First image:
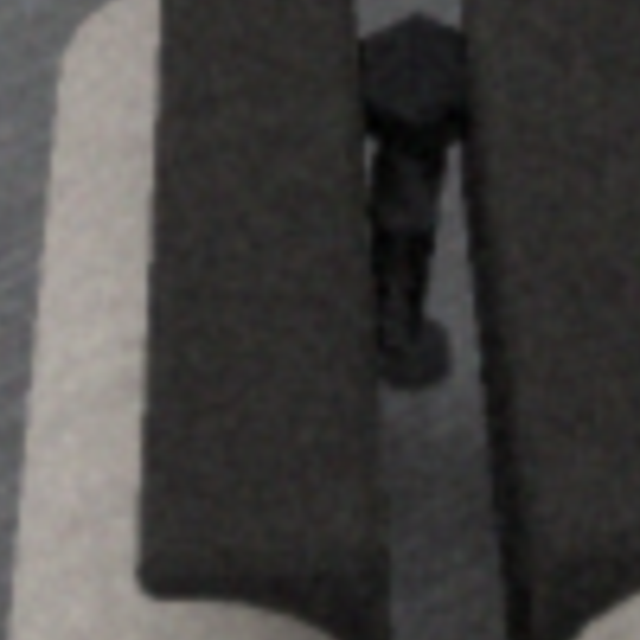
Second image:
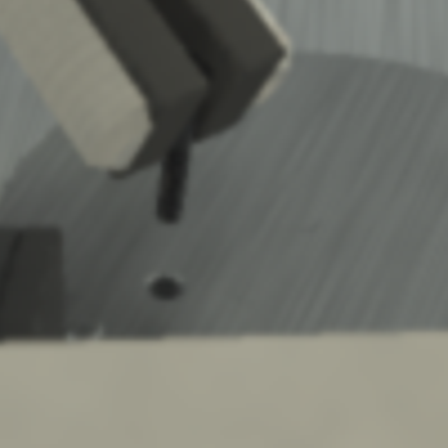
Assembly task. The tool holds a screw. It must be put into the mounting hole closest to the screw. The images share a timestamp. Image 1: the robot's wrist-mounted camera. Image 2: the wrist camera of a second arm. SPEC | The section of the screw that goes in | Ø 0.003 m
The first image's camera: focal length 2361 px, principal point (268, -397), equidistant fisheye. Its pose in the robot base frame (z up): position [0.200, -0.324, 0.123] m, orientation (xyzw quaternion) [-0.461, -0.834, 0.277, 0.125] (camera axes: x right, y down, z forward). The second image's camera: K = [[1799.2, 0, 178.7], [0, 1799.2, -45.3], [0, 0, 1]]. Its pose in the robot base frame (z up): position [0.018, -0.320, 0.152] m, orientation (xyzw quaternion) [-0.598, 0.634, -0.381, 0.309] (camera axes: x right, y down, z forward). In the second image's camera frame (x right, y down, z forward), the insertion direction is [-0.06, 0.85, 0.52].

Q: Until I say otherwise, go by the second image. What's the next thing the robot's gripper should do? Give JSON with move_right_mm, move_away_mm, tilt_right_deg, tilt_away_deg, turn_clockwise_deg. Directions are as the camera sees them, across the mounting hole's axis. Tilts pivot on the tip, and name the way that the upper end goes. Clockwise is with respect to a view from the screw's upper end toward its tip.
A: {"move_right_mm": 0.2, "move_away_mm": -1.9, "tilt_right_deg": -2, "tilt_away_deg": 7, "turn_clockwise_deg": 0}
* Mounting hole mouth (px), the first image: (411, 349)
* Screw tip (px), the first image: (389, 326)
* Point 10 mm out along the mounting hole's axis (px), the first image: (413, 282)
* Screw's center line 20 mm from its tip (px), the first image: (417, 100)
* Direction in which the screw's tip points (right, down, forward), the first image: [-0.01, 0.67, 0.74]
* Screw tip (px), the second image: (168, 215)
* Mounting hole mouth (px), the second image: (165, 286)
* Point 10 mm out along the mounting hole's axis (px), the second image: (170, 217)
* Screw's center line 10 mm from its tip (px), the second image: (177, 151)
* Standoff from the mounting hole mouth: 8.7 mm
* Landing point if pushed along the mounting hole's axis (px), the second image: (164, 274)
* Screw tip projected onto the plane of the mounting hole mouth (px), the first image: (389, 381)

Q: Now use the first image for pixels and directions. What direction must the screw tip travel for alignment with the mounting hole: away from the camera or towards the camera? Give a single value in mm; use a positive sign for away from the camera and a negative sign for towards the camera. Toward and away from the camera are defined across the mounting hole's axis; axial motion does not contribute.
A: 1.7

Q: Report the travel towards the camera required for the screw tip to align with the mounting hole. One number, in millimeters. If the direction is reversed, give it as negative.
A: -1.7
